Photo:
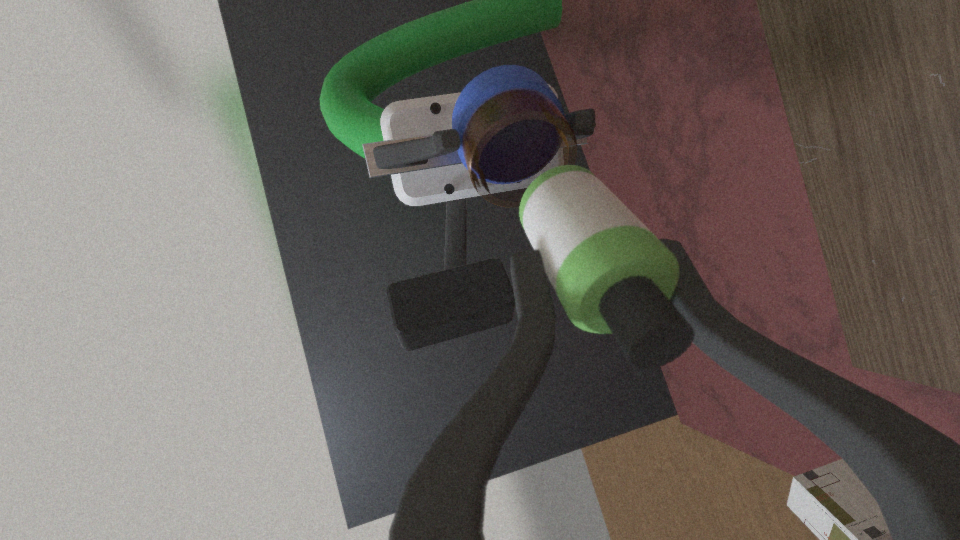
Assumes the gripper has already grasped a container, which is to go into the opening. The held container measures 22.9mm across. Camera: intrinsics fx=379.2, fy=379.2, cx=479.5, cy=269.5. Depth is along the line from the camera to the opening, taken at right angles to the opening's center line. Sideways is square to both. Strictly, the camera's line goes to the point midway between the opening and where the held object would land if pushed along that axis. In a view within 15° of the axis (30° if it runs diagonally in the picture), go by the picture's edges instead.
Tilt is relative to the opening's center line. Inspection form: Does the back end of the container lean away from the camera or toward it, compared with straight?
The back end leans 9° toward the camera.

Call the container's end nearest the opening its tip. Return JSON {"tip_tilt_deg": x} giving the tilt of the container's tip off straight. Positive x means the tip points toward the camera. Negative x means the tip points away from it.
{"tip_tilt_deg": -9}

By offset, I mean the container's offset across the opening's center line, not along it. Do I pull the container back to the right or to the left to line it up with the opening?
left

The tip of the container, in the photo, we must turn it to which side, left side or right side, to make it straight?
right

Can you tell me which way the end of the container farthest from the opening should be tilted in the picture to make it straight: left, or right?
Left

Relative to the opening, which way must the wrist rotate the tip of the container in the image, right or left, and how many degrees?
Right, 4 degrees

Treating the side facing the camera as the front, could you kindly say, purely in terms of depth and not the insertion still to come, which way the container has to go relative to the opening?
Toward the front

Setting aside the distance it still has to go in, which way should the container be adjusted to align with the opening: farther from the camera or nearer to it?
Nearer
